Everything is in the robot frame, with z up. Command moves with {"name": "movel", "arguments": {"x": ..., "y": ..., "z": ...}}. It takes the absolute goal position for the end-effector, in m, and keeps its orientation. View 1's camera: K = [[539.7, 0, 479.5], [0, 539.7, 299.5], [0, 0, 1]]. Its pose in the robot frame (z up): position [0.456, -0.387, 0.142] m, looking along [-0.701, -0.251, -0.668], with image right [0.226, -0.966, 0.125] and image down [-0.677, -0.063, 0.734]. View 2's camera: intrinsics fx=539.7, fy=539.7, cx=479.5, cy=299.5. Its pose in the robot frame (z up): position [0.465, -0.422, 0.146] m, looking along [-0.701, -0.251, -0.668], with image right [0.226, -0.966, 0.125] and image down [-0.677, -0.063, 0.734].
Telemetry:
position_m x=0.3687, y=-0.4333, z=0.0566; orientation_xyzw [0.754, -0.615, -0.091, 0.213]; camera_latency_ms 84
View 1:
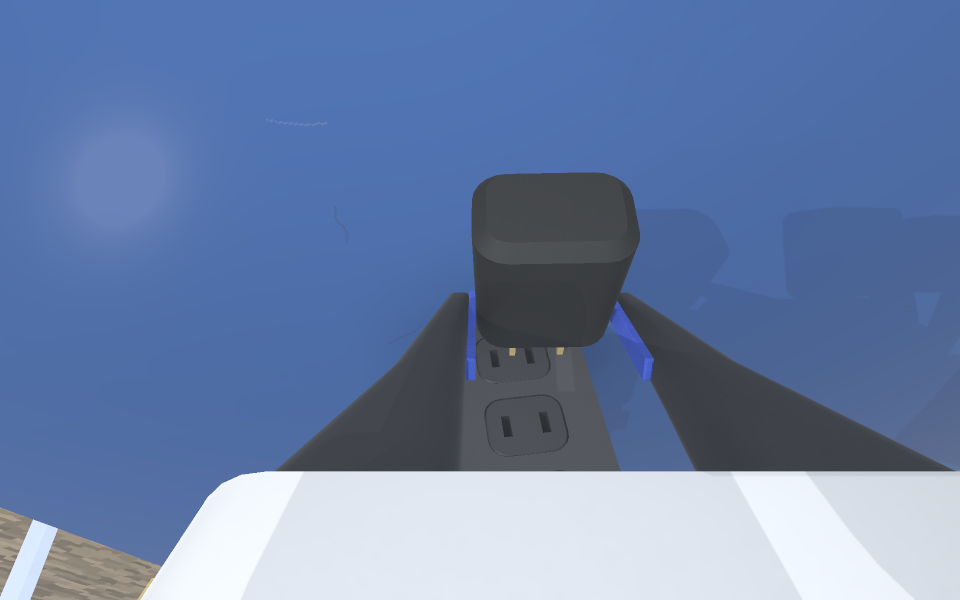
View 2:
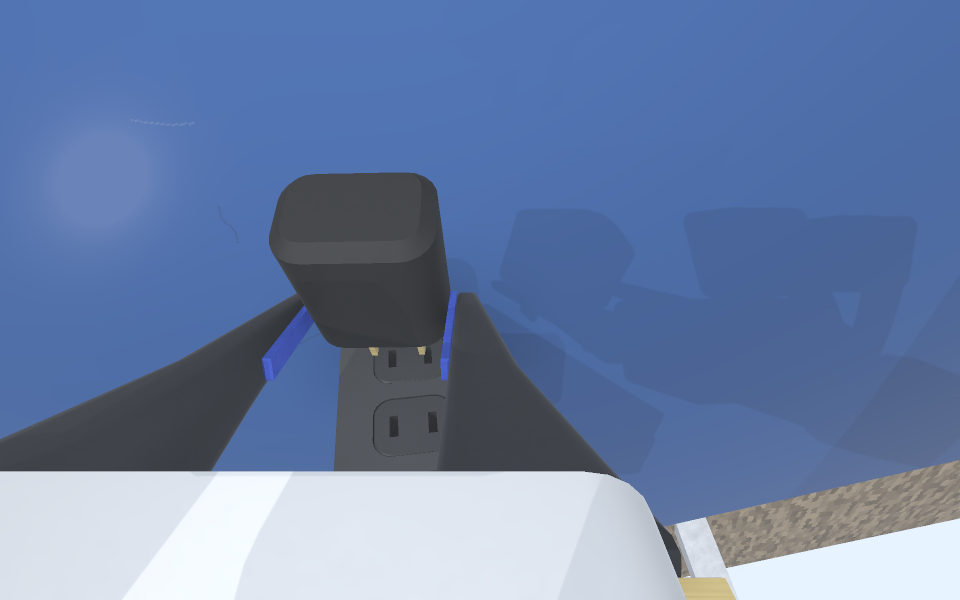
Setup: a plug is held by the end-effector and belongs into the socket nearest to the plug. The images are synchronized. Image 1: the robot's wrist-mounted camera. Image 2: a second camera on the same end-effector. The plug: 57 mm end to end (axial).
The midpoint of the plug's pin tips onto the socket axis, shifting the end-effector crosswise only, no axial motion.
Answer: {"name": "movel", "arguments": {"x": 0.3687, "y": -0.4332, "z": 0.0575}}
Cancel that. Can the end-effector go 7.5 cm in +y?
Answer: {"name": "movel", "arguments": {"x": 0.3687, "y": -0.3583, "z": 0.0566}}
